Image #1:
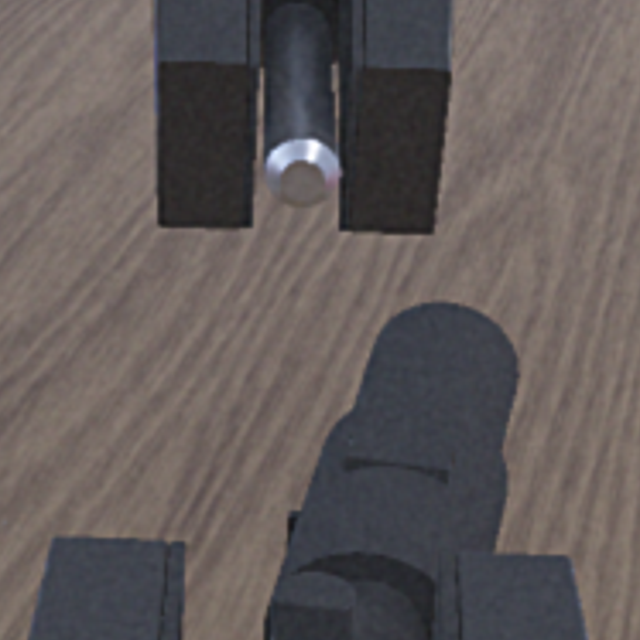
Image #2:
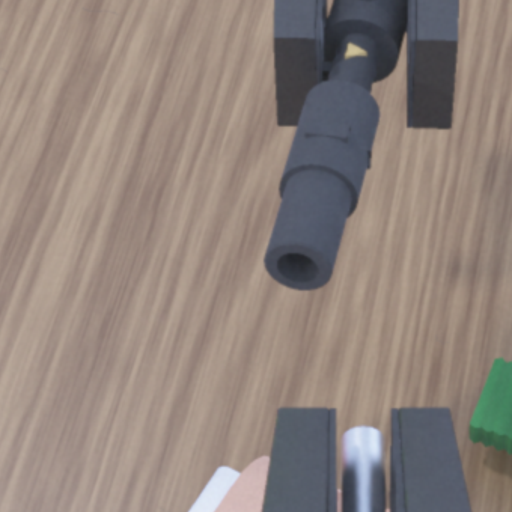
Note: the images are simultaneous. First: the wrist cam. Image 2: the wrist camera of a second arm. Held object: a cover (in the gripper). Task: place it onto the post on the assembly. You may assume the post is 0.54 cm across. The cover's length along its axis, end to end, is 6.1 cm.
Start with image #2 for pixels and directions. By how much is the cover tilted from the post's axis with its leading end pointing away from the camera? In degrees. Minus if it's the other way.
0
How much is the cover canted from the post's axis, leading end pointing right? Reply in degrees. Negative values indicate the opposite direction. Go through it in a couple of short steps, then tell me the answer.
Leading end at x=297, y=267
50 mm back along its center line: x=362, y=40
If it were straight, that would be at x=303, y=34
The difference has a component of 59.3 px right
At about 6.37 px/mm, that's 59.3 / 6.37 = 9.3 mm
Its tail end leans asin(9.3 / 50) = 11° that way, so its leading end points left
Answer: -11
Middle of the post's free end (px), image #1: x=302, y=180
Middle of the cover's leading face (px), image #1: x=445, y=366
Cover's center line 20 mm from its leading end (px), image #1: x=399, y=524
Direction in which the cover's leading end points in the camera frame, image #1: [0.17, -0.46, 0.87]
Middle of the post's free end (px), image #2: x=362, y=433
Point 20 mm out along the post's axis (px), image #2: x=361, y=311
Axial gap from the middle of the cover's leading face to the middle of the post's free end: 27.8 mm
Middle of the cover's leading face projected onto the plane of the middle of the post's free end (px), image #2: x=293, y=433
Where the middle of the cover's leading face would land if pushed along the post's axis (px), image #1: x=423, y=184
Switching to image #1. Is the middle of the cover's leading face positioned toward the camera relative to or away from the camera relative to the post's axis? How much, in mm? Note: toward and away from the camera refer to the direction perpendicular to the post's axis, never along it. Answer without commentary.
Away, 1.1 mm
